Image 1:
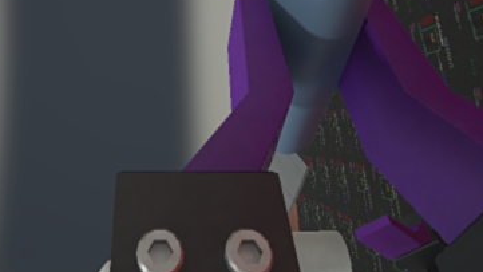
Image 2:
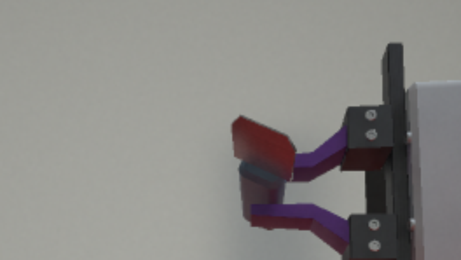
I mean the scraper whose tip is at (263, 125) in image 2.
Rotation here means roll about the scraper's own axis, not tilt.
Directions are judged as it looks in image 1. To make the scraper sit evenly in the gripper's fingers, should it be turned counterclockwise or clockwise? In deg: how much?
27.2 degrees clockwise
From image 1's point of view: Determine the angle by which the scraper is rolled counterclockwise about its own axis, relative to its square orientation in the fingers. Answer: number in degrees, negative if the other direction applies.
27.2
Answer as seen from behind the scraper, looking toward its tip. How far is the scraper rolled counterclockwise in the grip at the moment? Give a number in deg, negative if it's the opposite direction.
27.2
